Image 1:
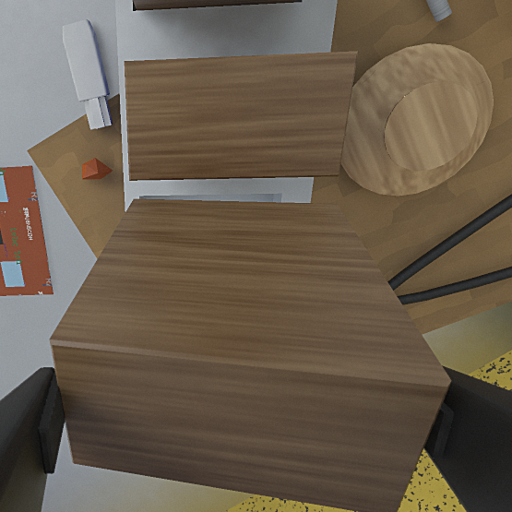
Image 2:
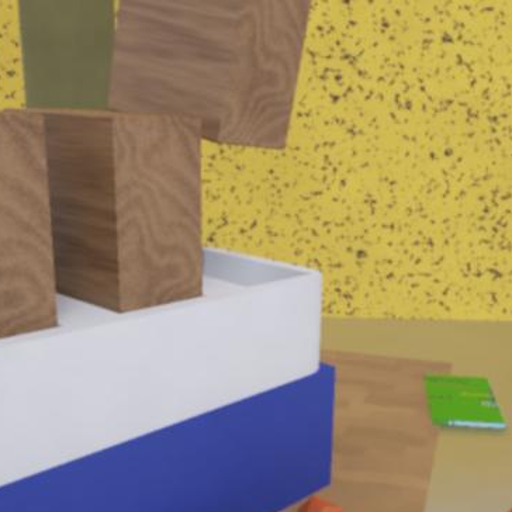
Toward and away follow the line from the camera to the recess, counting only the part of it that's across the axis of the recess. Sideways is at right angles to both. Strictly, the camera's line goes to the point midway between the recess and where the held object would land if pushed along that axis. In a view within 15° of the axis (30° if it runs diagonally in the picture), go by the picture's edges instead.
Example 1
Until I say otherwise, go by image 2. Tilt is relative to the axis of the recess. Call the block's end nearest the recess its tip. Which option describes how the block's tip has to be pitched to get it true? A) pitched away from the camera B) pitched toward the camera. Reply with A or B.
B

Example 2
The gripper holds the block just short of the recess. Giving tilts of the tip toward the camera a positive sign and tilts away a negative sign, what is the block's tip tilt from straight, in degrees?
-3.0°

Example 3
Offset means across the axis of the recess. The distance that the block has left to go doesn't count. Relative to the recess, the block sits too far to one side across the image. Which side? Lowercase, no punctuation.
left

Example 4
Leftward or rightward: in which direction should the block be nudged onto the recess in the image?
Rightward

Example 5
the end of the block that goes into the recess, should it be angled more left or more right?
right

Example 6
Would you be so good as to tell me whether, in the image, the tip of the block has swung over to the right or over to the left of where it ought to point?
It has swung 9.0° over to the left.

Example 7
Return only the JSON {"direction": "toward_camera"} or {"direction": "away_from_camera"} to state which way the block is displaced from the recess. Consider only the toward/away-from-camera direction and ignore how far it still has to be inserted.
{"direction": "toward_camera"}

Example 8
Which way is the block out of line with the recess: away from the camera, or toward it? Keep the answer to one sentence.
It is out of line toward the camera.

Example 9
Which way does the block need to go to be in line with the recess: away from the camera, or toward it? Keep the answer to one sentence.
It needs to go away from the camera.
